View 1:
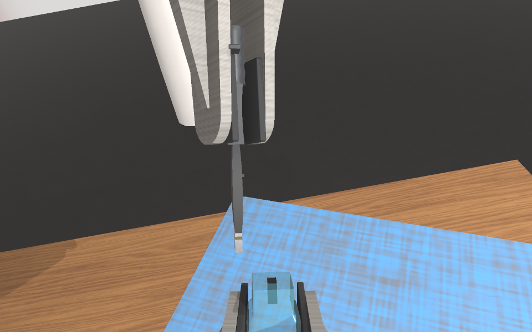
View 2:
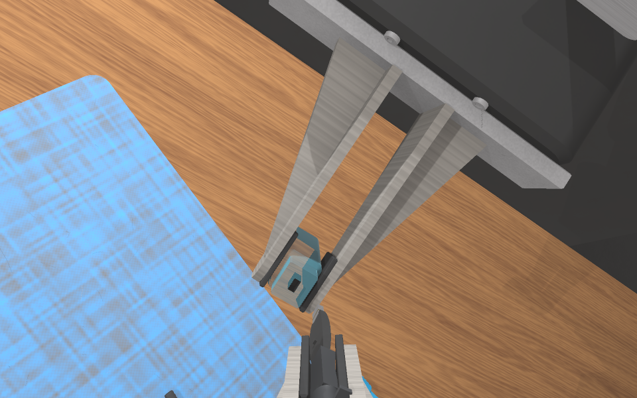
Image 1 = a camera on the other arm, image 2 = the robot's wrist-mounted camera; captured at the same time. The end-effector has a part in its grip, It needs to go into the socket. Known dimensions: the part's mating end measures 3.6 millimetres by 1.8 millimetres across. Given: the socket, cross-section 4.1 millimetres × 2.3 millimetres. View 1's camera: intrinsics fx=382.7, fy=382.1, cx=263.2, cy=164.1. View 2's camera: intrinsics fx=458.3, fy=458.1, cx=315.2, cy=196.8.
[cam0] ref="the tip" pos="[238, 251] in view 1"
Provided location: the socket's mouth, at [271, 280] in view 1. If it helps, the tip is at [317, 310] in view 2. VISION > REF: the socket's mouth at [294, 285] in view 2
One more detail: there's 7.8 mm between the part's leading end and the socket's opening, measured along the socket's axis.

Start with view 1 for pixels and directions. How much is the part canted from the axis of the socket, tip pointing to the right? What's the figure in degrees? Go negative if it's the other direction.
0

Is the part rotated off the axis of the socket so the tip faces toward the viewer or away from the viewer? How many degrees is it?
0°

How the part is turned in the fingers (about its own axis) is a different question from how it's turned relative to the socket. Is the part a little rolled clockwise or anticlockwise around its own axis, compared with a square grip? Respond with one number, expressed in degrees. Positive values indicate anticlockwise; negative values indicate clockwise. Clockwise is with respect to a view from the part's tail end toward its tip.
-28
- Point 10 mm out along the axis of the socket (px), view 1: [270, 241]
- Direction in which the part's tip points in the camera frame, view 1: [0.02, 1.00, 0.07]
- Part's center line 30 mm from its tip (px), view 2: [322, 369]
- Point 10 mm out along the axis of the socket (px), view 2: [293, 299]
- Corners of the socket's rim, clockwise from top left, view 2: [294, 278], [301, 281], [293, 292], [287, 289]
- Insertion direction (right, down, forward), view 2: [-0.03, -0.20, 0.98]
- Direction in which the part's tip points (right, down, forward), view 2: [-0.03, -0.20, 0.98]
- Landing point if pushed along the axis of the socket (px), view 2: [316, 298]
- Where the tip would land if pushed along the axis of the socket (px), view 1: [239, 281]
